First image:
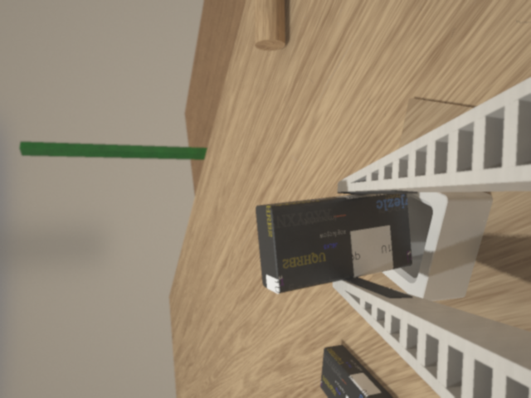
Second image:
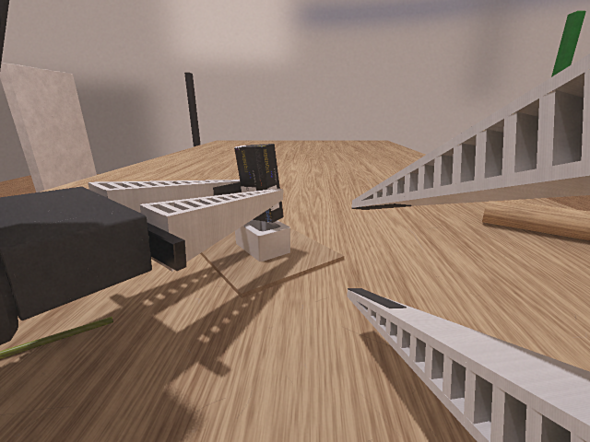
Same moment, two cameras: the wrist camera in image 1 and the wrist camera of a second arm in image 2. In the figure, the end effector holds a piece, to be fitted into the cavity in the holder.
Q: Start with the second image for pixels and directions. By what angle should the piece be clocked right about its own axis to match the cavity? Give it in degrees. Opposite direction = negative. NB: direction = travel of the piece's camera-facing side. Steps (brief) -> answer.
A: Across its tip, its midline runs from (251, 216) to (279, 219)
Matched to the cavity, that would run from (256, 214) to (274, 221)
So it's rolled about 19° right
=> -19
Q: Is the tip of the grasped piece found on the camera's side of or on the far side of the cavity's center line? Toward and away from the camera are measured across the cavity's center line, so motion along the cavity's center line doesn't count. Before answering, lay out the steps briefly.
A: The second image: tip at (264, 217), cavity at (261, 223)
The first image: tip at (397, 227), cavity at (408, 237)
Let g be the gap along the axis, d the offset away from the second image's camera, and s the offset to the right in the second image
s ≈ 3.4 mm
In the second image it looks 4.4 mm out along the axis: 0.94 g + 0.35 d = 4.4
In the first image it looks -4.6 mm across the axis (down is positive): 0.58 d - 0.82 s = -4.6
Solving: g = 5.8 mm, d = -3.1 mm
=> Camera's side
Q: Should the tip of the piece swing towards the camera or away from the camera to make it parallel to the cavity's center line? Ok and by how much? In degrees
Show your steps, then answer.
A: If it were straight, the piece would be seen about 71° from end-on
It's seen about 72° from end-on
Its rear end leans 72 - 71 = 1° away from the camera, so its tip points towards the camera
=> 1° away
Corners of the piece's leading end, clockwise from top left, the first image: (382, 190), (407, 189), (413, 266), (388, 261)
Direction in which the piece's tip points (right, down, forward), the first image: [0.92, -0.10, 0.39]
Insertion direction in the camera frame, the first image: [0.94, -0.01, 0.34]
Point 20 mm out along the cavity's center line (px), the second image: (260, 201)
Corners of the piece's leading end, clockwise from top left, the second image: (245, 218), (257, 213), (284, 217), (273, 223)
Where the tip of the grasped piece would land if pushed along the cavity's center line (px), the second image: (265, 224)
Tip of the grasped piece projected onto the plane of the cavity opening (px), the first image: (408, 226)
